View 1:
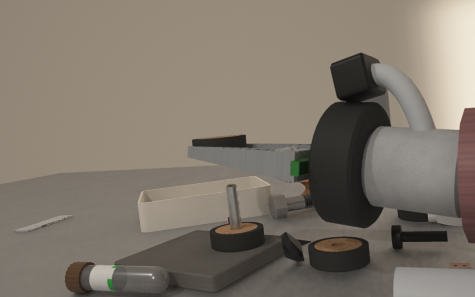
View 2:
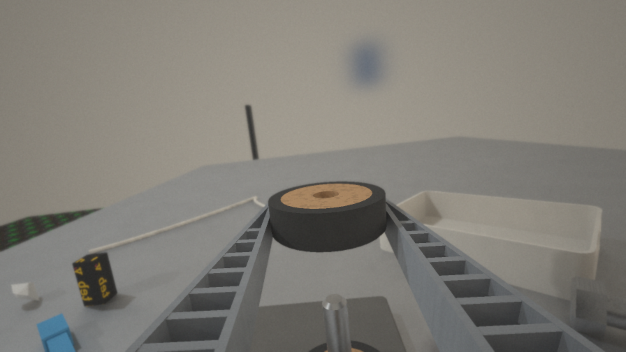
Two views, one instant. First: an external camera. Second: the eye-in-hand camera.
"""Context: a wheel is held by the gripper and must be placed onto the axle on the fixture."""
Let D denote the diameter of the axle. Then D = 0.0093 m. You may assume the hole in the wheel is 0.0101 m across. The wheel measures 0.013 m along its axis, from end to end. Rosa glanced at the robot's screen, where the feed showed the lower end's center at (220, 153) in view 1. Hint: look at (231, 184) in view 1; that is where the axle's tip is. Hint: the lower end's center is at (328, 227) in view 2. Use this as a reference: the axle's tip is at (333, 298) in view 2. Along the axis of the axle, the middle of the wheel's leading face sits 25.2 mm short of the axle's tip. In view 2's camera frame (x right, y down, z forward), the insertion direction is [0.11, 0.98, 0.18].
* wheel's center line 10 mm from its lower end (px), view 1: (219, 141)
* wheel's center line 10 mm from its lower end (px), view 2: (326, 202)
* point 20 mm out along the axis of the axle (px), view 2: (328, 249)
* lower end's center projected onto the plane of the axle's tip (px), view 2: (335, 286)
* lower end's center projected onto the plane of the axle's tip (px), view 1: (223, 184)

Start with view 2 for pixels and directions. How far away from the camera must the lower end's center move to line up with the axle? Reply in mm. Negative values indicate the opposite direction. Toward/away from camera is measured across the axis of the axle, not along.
-8.1

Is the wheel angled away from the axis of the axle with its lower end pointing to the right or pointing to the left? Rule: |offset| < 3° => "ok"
ok

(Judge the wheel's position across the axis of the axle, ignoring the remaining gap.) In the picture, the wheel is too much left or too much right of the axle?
Too much right

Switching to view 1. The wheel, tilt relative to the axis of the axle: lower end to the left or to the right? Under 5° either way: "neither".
neither

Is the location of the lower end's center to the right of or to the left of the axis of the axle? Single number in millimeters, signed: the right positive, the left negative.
-5.8

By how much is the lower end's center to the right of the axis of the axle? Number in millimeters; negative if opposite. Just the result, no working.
-5.8

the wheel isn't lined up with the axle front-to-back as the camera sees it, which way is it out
back, away from the camera

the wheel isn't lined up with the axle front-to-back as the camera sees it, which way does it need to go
forward, toward the camera
